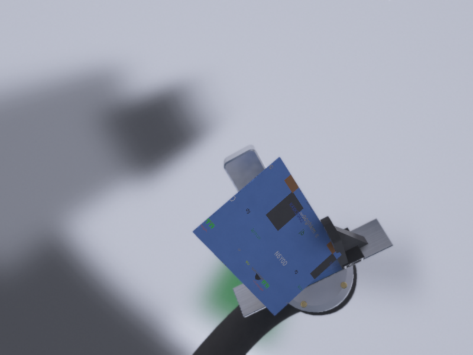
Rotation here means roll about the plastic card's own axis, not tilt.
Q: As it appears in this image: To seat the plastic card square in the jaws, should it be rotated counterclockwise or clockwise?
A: clockwise

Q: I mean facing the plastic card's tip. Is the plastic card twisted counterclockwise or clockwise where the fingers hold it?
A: counterclockwise

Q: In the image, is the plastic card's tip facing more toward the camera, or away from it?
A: toward

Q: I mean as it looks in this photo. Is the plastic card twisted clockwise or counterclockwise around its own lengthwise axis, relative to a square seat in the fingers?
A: counterclockwise
